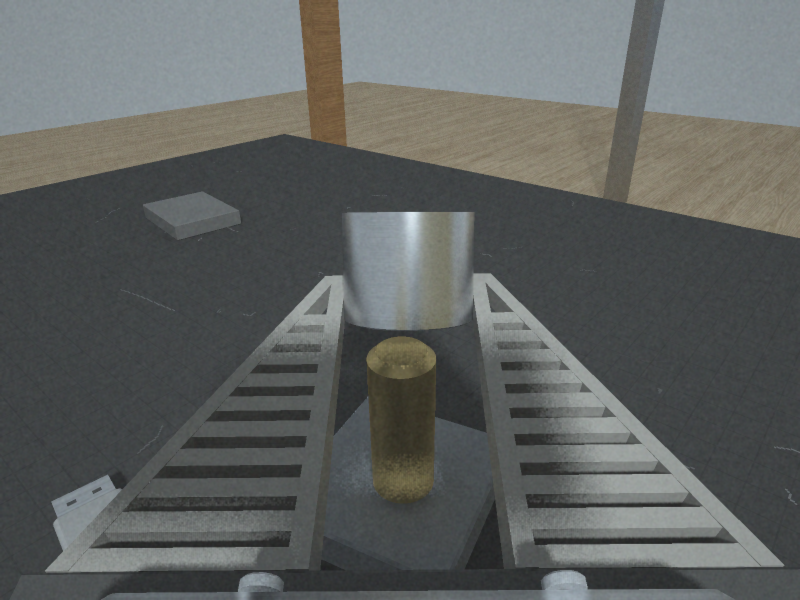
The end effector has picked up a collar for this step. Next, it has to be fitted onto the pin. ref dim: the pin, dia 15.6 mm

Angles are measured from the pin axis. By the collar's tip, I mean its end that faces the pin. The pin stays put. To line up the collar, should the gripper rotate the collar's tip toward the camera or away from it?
Rotate the tip 20° away from the camera.
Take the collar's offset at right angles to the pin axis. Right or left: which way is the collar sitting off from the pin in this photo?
right
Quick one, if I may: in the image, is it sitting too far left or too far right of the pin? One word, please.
right
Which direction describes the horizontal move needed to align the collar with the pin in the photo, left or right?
Left
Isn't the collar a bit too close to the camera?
Yes
